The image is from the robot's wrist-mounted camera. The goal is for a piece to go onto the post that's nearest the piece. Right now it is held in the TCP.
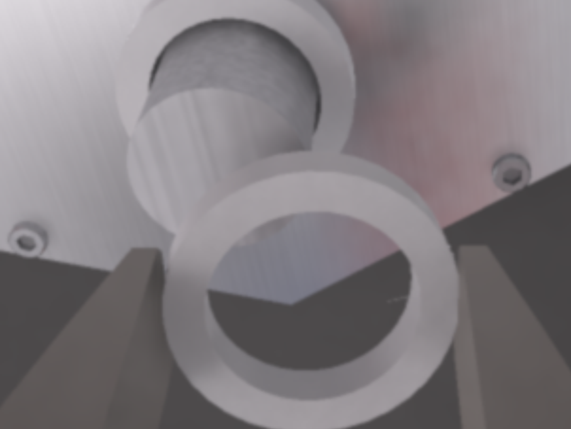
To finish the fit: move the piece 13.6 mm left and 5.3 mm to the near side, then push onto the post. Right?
Not yet. Tilt the piece's rear end 5° left and 9° to the far side, pivoting on its leading end. Then make that move, and slide it straight on.
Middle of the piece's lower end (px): (310, 283)
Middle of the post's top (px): (218, 172)
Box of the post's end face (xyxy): [127, 88, 309, 247]
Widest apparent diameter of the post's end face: 184 px
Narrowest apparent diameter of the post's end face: 156 px
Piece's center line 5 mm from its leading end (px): (312, 303)
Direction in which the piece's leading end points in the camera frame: [-0.12, -0.46, 0.88]
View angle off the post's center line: 31°
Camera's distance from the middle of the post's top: 13.4 cm
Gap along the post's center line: 14.3 mm
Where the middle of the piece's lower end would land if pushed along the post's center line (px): (315, 221)
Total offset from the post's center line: 14.6 mm
